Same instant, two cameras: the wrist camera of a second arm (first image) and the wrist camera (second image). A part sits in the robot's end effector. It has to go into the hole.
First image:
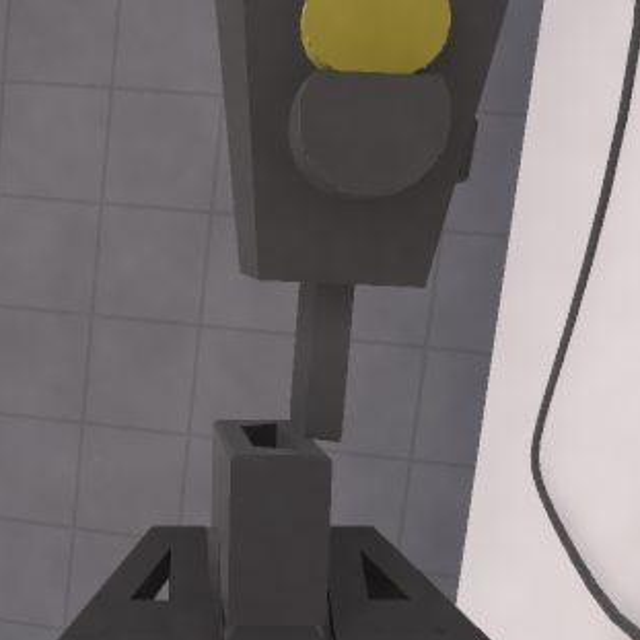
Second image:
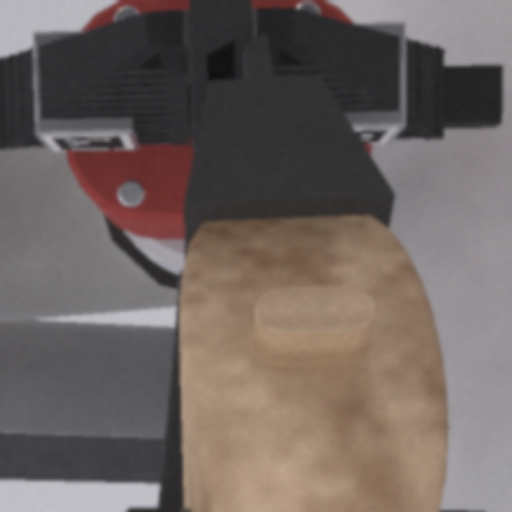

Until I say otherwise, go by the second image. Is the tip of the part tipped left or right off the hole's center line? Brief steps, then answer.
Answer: Tip at (253,77)
50 mm back along its center line: (287,352)
If it were straight, that would be at (267,348)
The difference has a component of 20.0 px right
At about 9.13 px/mm, that's 20.0 / 9.13 = 2.2 mm
Its back end leans asin(2.2 / 50) = 3° that way, so its tip points left
Final answer: Left
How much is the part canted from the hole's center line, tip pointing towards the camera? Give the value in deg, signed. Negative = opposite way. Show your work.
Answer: Tip at (253,77)
50 mm back along its center line: (287,352)
If it were straight, that would be at (267,348)
The difference has a component of 4.7 px farther from the camera
At about 6.08 px/mm, that's 4.7 / 6.08 = 0.8 mm
Its back end leans asin(0.8 / 50) = 1° that way, so its tip points closer to the camera
Final answer: 1
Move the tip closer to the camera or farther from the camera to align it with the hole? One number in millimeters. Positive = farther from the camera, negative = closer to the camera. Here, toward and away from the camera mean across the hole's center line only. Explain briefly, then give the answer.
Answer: The second image: tip at (253,77), hole at (221,90)
The first image: tip at (312,428), hole at (267,435)
Let g be the gap along the axis, d the offset away from the second image's camera, and s the offset to the right in the second image
s ≈ 4.5 mm
In the second image it looks -1.5 mm out along the axis: 0.57 g + 0.82 d - 0.02 s = -1.5
In the first image it looks 0.7 mm out along the axis: 0.99 g - 0.15 d + 0.03 s = 0.7
Solving: g = 0.3 mm, d = -1.9 mm
Final answer: 1.9
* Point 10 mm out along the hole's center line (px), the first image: (269,324)
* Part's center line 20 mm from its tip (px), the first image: (330,206)
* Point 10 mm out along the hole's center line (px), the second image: (222,136)
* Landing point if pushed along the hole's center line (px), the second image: (253,76)
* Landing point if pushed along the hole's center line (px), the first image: (312,432)
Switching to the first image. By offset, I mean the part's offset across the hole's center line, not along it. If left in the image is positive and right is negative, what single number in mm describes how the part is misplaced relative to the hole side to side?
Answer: -4.1 mm
